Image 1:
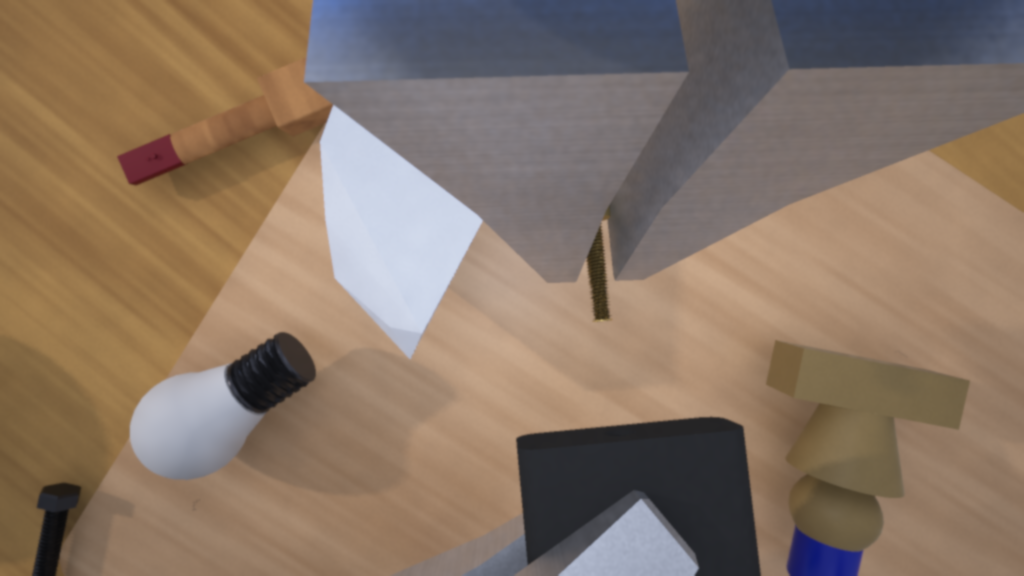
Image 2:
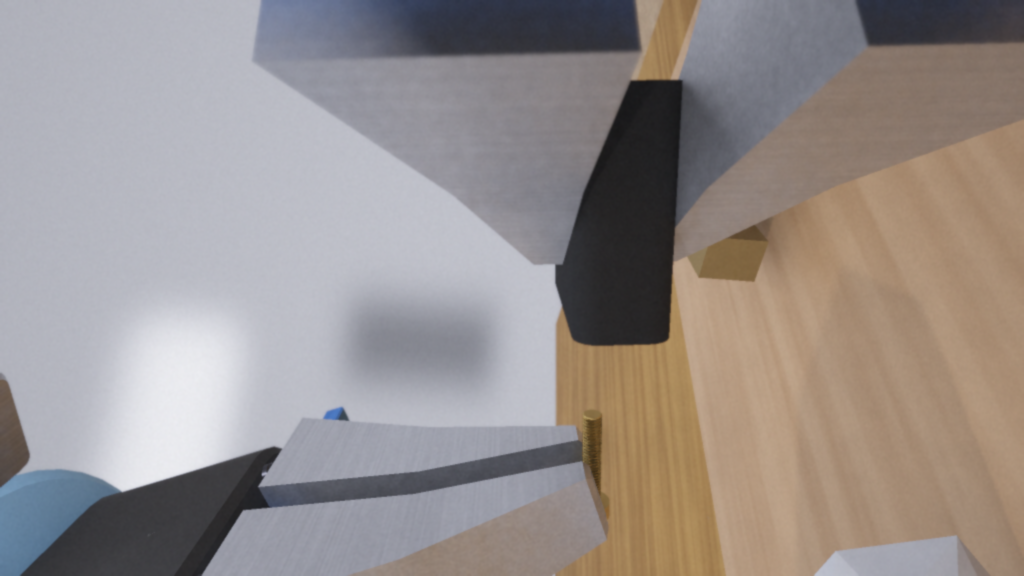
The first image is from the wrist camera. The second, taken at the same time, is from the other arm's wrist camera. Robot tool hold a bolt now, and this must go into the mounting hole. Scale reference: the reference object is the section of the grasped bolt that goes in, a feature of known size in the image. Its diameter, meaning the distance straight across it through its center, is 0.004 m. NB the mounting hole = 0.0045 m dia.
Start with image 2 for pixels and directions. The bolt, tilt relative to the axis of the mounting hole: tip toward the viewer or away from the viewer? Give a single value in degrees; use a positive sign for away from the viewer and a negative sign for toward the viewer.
0

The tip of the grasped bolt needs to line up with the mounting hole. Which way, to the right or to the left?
right

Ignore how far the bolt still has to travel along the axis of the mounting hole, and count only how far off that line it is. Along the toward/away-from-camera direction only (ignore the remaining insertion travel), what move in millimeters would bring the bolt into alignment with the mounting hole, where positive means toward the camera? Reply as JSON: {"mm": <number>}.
{"mm": -1.8}

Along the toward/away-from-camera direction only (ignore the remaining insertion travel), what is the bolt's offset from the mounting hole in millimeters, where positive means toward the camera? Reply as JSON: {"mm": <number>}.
{"mm": 1.8}

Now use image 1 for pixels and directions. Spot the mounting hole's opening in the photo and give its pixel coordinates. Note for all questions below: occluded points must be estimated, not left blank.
[619, 432]

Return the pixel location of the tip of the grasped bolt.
[602, 321]

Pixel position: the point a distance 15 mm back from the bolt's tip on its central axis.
[594, 244]

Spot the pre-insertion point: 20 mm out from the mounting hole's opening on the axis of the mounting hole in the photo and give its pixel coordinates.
[608, 329]

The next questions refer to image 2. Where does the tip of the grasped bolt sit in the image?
[592, 413]

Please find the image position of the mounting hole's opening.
[604, 307]

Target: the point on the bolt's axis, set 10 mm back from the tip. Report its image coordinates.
[591, 458]

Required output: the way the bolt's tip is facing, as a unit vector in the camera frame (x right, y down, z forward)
[-0.02, -0.96, -0.26]

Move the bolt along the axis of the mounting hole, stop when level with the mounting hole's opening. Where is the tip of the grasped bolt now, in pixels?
[593, 310]

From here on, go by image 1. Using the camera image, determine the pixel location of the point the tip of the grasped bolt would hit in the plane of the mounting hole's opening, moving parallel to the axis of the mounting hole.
[614, 435]
